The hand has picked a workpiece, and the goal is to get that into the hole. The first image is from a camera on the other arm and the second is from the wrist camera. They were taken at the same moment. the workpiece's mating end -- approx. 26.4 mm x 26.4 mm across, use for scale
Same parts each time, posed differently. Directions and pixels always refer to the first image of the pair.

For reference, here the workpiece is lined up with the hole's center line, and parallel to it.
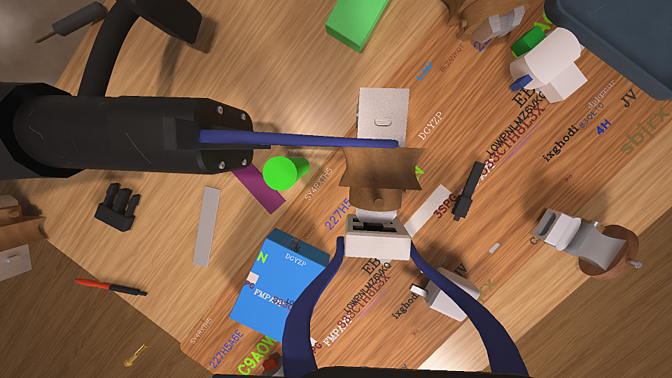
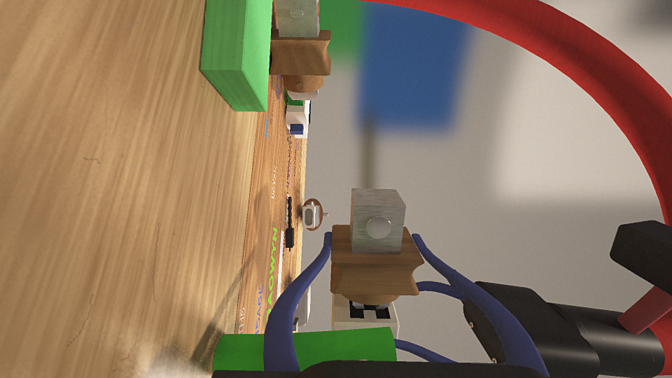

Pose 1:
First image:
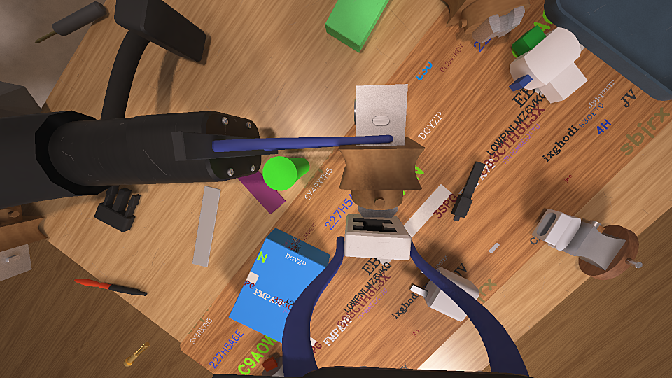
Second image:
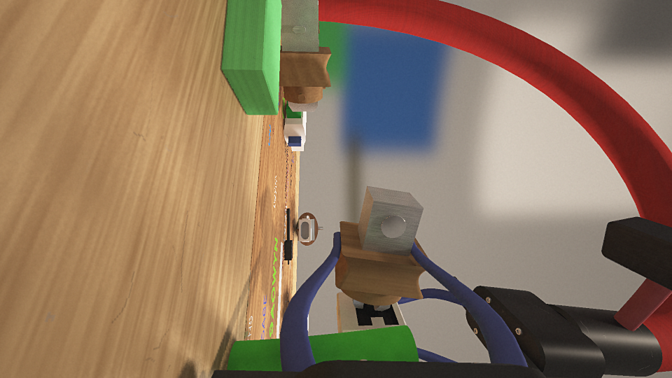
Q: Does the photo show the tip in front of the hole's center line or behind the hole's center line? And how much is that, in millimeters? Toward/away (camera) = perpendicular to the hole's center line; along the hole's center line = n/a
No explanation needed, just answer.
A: behind, 6.2 mm
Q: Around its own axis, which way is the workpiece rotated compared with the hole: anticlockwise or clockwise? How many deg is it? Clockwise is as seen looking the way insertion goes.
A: clockwise, 1°
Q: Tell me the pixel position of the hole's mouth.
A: (373, 224)
